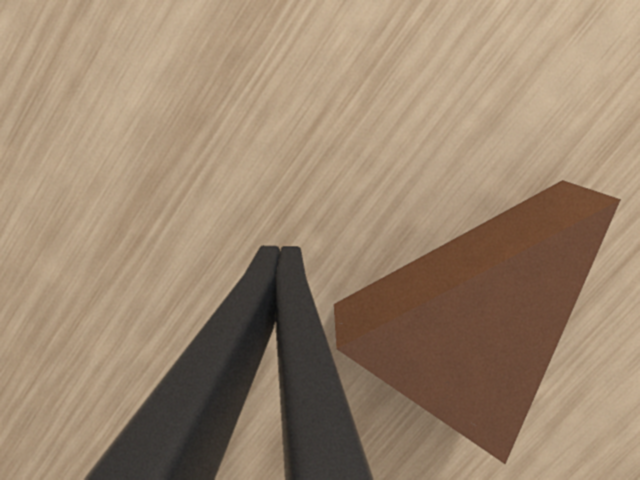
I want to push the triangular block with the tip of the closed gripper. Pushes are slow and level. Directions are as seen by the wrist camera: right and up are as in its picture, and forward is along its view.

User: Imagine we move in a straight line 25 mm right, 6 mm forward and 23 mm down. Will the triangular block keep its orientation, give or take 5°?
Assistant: No.

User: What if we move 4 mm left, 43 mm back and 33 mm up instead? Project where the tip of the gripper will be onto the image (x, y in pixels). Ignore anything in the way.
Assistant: (240, 113)

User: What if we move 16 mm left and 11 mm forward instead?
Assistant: (231, 270)
